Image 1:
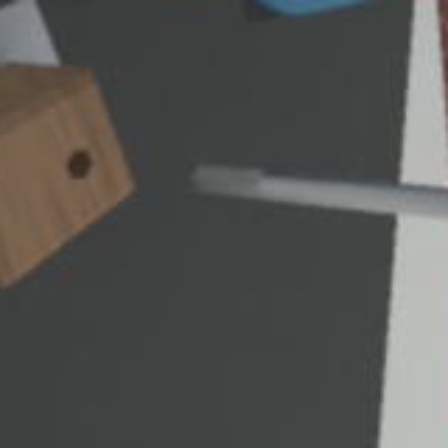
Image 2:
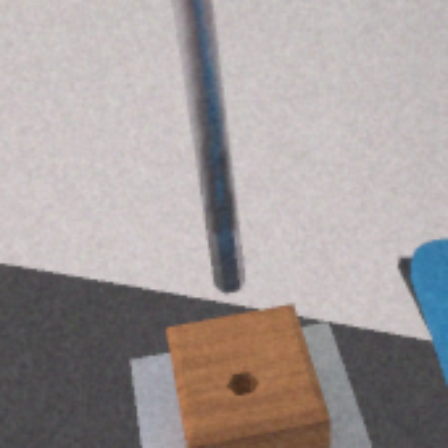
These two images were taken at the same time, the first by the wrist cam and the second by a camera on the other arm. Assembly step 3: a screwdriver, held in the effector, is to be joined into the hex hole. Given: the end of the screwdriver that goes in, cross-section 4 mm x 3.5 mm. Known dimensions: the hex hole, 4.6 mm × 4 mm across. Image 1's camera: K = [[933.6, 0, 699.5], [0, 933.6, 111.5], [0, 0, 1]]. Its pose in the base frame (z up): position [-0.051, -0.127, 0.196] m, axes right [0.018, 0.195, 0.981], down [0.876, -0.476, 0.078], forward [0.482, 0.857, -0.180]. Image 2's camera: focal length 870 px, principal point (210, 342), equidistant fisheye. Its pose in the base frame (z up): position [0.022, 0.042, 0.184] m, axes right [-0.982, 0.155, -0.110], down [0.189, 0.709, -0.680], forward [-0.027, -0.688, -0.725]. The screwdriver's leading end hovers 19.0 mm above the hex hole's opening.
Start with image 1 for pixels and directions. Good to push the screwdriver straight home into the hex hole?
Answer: Yes. It's lined up and straight, so slide it straight in.
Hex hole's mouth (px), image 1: (79, 164)
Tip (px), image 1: (201, 177)
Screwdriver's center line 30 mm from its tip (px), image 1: (409, 199)
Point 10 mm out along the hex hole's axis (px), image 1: (143, 171)
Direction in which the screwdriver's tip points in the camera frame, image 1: [-0.98, -0.08, 0.18]
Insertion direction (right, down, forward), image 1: [-0.98, -0.08, 0.18]
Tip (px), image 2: (230, 284)
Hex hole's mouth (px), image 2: (243, 383)
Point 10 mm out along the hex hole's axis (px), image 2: (236, 334)
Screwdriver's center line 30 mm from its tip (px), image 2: (202, 75)
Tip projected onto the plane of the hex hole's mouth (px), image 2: (243, 382)
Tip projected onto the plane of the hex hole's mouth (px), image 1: (78, 165)
